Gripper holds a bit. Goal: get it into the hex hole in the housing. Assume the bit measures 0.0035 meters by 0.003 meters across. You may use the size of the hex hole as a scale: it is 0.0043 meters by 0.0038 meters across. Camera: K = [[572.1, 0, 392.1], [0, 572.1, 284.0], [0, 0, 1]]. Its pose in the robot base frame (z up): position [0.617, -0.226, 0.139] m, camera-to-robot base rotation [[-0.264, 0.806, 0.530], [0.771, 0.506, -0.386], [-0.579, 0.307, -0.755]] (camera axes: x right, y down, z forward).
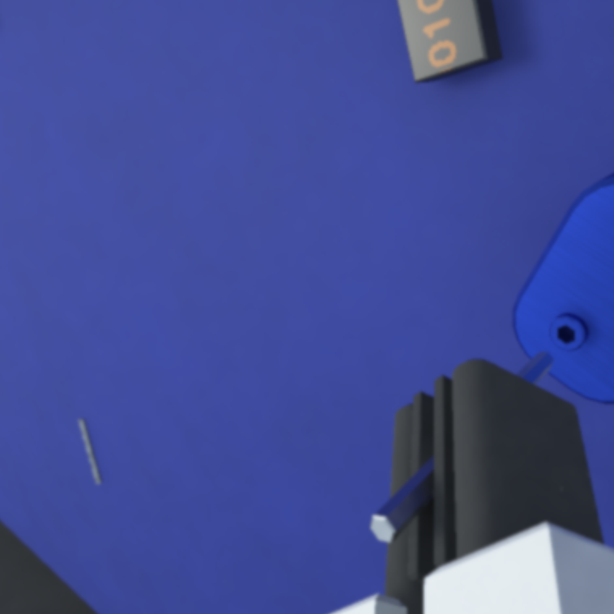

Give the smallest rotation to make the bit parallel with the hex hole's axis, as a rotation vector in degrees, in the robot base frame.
[0, 3, 0]

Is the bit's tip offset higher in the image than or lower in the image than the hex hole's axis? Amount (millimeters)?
higher, 1.9 mm

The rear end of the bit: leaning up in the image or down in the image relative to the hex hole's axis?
up

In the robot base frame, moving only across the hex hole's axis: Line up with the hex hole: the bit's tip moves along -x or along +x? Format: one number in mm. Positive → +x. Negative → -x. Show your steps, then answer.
Move right ≈ -1.5 mm, along [-0.32, 0.95, 0.00]
Move down in the image ≈ 1.9 mm, along [0.95, 0.32, 0.00]
x: -1.5 × -0.32 + 1.9 × 0.95 = 2.3 mm
=> 2.3

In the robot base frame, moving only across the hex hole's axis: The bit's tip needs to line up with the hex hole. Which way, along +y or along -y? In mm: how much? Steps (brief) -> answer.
Move right ≈ -1.5 mm, along [-0.32, 0.95, 0.00]
Move down in the image ≈ 1.9 mm, along [0.95, 0.32, 0.00]
y: -1.5 × 0.95 + 1.9 × 0.32 = -0.8 mm
=> -y, 0.8 mm

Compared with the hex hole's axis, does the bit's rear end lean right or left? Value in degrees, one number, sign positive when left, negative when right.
-1

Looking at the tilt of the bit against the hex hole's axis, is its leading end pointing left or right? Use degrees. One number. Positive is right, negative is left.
-1

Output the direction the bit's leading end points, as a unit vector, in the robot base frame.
[0.06, 0.00, -1.00]

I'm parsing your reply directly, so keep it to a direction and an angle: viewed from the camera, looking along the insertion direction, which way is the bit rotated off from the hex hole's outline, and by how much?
clockwise 18°

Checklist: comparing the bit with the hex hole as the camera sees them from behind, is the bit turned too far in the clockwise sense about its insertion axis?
Yes

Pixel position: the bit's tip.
(545, 359)

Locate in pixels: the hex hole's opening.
(566, 334)

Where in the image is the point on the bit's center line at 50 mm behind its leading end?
(383, 527)

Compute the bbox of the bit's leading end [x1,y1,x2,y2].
[536, 351, 554, 367]

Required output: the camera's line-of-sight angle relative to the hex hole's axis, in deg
30°

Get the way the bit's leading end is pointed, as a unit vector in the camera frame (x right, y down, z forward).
[0.56, -0.26, 0.79]

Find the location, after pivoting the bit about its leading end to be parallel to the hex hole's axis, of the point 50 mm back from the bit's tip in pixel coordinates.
(375, 541)

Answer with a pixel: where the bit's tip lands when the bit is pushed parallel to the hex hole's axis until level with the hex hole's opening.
(574, 328)
